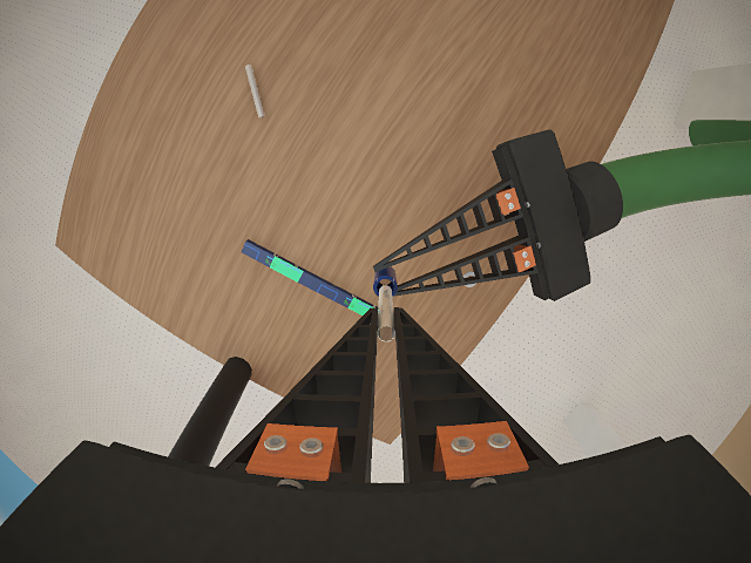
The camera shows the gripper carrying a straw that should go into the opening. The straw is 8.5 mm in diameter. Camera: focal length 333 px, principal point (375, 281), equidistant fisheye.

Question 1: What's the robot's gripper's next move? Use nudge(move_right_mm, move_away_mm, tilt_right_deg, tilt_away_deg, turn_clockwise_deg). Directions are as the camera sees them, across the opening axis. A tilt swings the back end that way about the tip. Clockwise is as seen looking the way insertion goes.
nudge(0.0, -0.3, 0, 0, 0)
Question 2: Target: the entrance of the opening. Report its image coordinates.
(385, 287)
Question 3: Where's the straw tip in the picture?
(385, 291)
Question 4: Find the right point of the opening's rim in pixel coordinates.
(393, 287)
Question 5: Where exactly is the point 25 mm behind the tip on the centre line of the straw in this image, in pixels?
(385, 302)
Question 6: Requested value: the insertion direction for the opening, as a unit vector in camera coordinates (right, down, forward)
[0.03, -0.25, 0.97]
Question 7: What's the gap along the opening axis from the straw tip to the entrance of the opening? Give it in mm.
Can't tell exactly from this far: probably 1 to 25 mm. A closer look would settle it.
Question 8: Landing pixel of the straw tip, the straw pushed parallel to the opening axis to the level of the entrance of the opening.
(385, 287)
